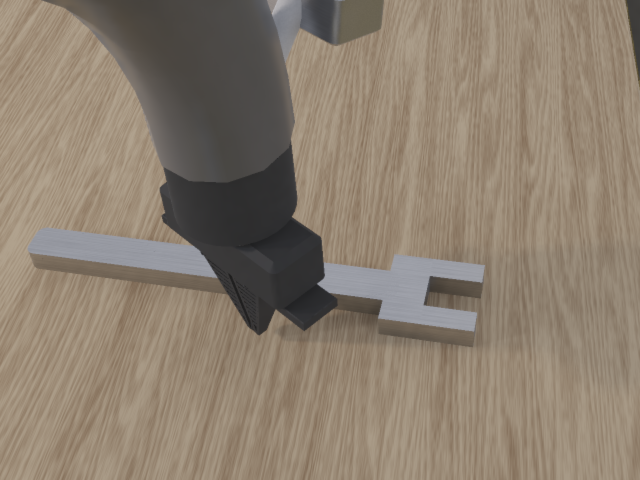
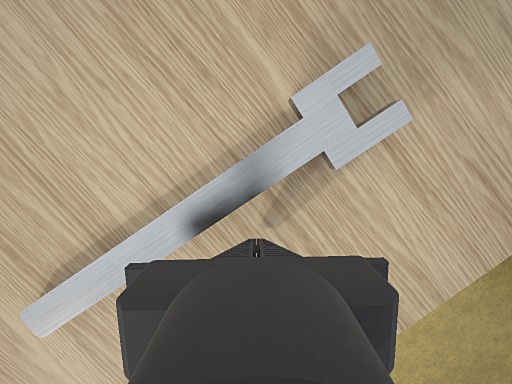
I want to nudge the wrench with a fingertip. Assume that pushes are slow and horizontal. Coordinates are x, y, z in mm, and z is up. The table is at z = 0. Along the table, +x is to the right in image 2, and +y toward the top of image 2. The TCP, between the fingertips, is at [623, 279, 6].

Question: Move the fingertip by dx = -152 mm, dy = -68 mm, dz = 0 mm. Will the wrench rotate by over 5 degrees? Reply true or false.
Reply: false

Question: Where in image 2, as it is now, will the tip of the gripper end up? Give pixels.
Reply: [33, 338]
